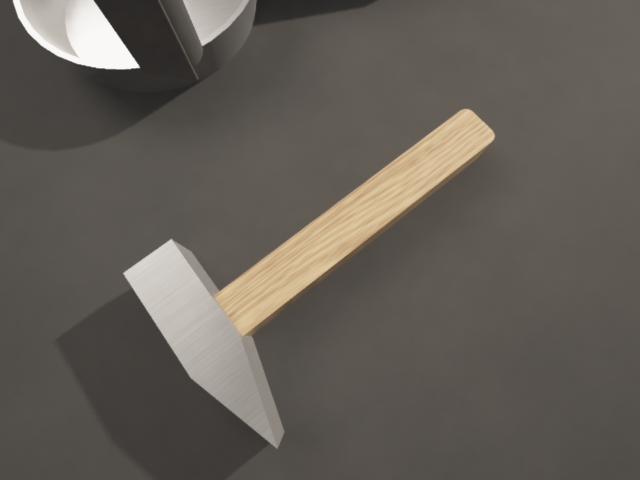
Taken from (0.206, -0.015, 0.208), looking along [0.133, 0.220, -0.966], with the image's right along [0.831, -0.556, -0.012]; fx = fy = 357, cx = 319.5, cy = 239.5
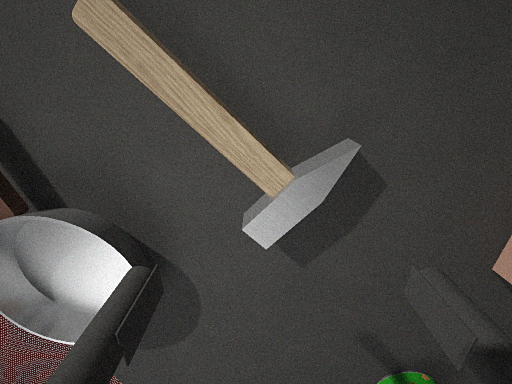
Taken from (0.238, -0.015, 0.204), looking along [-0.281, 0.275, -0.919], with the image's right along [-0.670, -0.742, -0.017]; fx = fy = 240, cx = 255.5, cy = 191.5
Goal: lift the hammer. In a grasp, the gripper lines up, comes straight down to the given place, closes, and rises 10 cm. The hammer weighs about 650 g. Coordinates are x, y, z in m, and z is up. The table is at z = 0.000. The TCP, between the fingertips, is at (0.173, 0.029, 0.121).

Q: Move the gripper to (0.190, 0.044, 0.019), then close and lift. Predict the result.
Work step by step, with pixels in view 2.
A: Open fingertips: (180, 187) and (311, 187)
Their height above the table: 0.019 m
Way in: a finger hits the hammer at (314, 201).
Answer: A finger hits the hammer on the way in.
